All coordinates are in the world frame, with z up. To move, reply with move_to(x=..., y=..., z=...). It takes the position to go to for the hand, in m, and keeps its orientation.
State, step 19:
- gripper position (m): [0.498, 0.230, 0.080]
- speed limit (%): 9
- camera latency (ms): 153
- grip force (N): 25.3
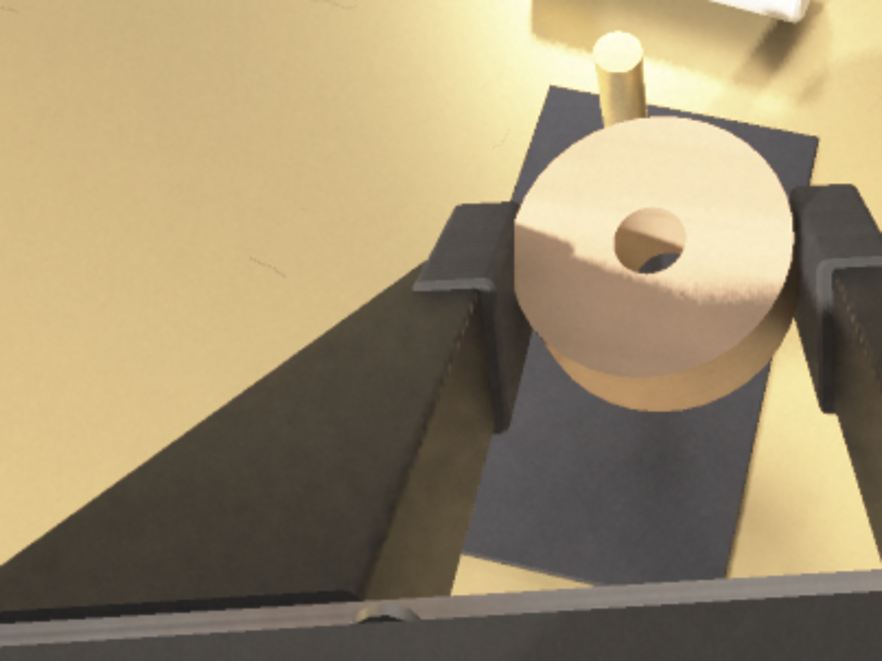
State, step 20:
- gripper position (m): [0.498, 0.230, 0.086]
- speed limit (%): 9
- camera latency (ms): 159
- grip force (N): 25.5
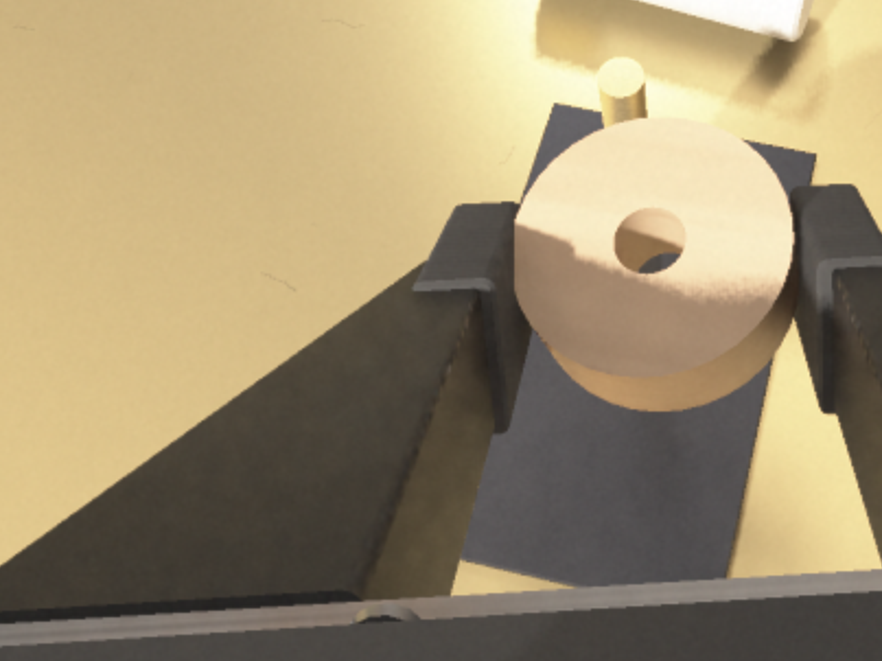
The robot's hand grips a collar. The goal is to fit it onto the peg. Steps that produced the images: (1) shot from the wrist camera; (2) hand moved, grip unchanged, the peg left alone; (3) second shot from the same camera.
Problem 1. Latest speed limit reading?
9%

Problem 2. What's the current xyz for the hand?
[0.498, 0.230, 0.086]
